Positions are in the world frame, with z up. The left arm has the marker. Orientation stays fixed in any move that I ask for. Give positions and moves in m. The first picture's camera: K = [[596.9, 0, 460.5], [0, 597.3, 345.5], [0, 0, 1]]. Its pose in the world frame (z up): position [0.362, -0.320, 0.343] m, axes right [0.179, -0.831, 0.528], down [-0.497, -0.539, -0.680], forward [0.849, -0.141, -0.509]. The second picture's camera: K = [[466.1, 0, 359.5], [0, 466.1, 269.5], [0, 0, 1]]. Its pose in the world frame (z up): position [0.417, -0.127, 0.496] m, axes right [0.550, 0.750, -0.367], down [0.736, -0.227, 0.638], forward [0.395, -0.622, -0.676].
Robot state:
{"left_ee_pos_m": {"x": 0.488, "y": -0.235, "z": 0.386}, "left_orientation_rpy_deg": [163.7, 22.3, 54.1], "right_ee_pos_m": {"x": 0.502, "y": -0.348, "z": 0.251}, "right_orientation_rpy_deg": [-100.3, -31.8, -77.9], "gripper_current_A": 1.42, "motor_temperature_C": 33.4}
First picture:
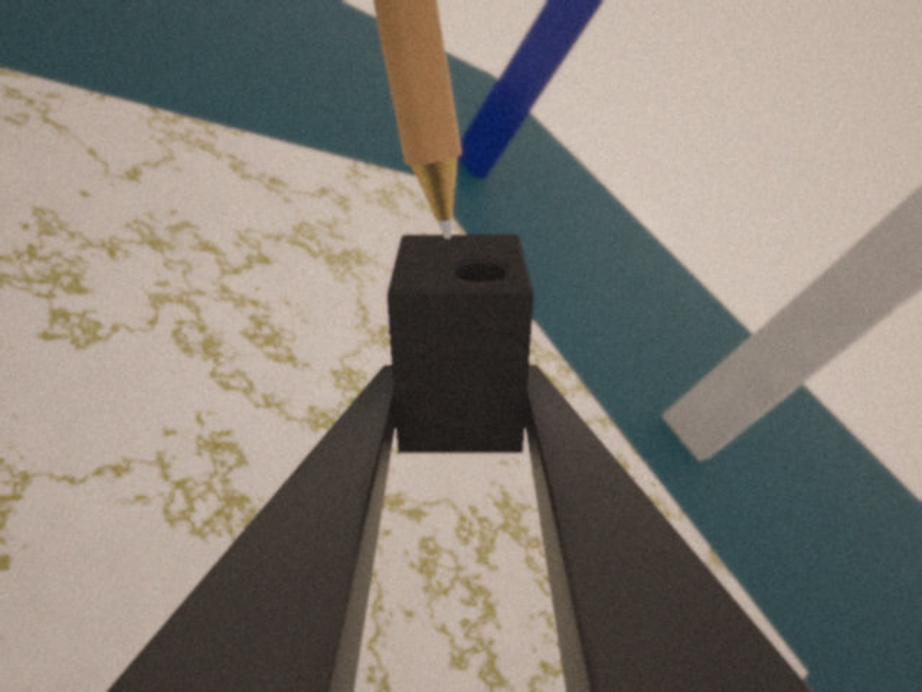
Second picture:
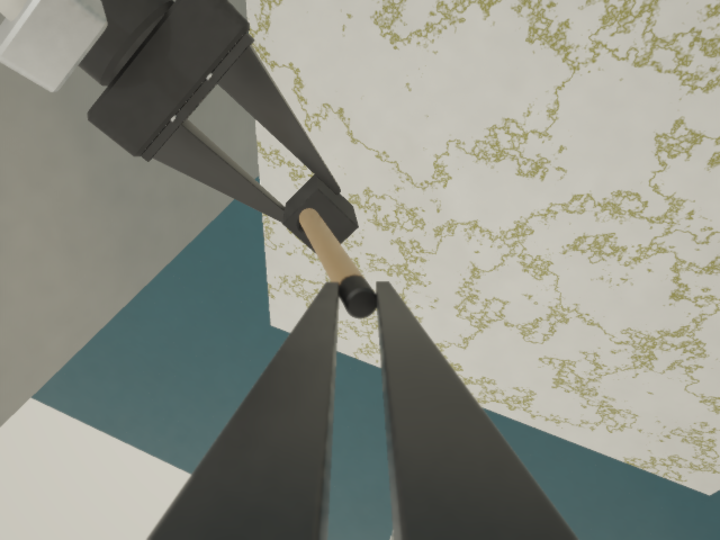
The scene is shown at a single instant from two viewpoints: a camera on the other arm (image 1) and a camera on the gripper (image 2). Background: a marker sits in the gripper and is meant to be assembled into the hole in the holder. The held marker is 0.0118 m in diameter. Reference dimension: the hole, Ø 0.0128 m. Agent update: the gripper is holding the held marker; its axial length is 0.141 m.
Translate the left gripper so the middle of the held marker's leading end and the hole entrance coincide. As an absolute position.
{"x": 0.499, "y": -0.246, "z": 0.379}
